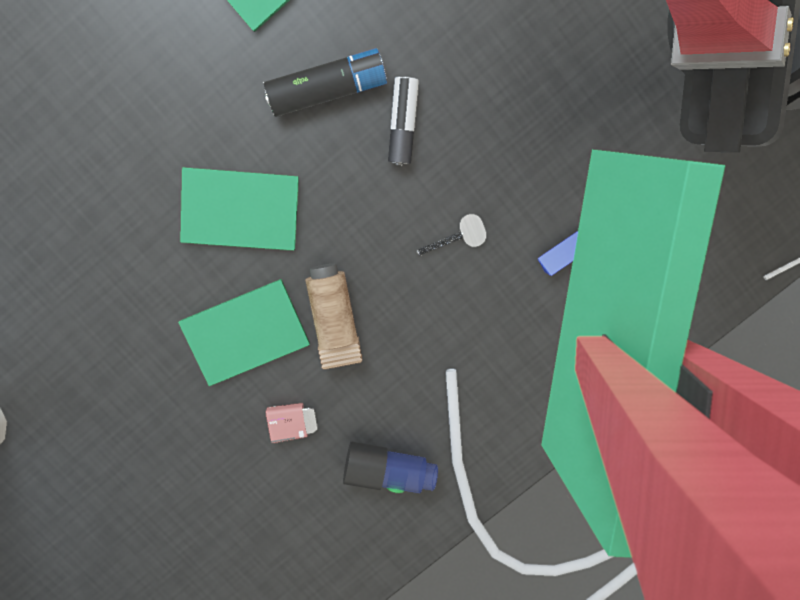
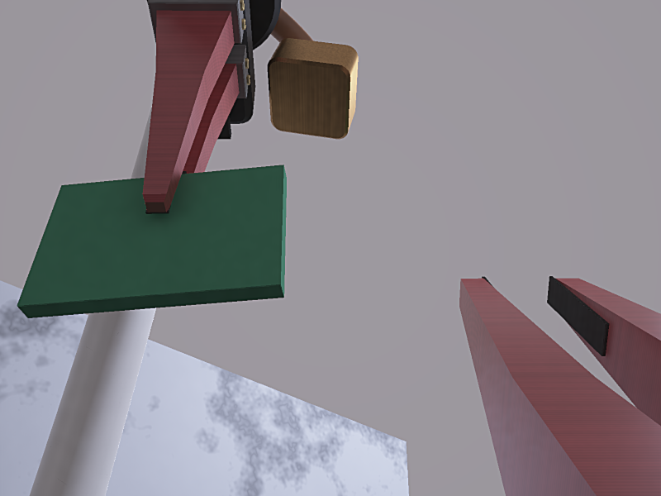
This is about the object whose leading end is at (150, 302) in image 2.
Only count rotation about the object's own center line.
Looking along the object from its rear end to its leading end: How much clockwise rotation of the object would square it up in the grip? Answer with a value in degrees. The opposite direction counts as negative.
-6.8

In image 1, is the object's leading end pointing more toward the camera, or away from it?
Away

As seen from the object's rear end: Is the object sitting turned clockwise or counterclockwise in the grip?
Clockwise
